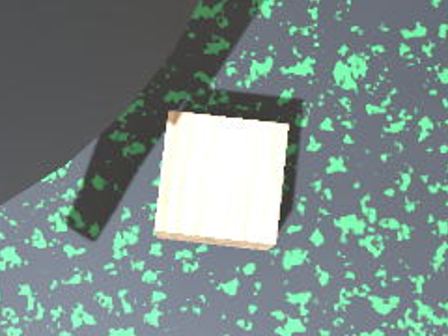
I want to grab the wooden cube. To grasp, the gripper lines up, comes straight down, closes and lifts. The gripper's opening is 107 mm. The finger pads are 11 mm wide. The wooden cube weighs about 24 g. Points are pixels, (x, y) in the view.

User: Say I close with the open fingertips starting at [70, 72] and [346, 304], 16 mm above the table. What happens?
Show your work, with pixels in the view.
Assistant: Way in: clear.
The fingers overlap it by 18 mm from their tips.
Width at the pads: 44 mm
Once gripped, the pads press on it about 10° from head-on.
Weight: about 24 g
Center of mass: [220, 183], 5 mm horizontally from the middle of where it's gripped
The pads can hold that.
Answer: It's held firmly, and lifts cleanly.
